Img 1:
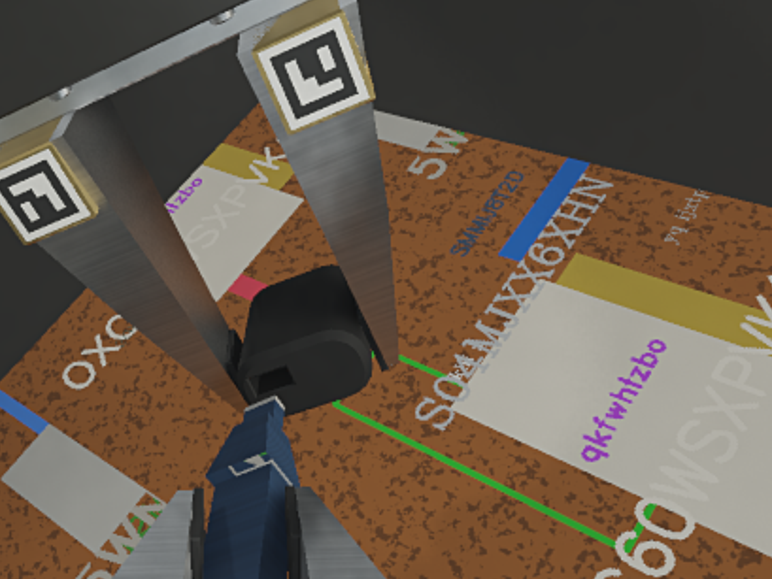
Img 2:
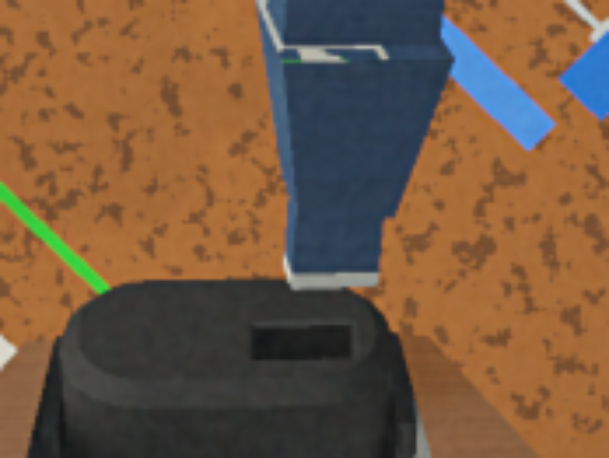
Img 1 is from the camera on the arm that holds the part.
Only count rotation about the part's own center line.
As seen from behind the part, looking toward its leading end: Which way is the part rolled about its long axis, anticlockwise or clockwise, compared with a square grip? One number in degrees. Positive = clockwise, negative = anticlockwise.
-32
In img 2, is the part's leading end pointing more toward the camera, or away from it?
away
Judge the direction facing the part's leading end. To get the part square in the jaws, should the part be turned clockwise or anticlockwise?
anticlockwise
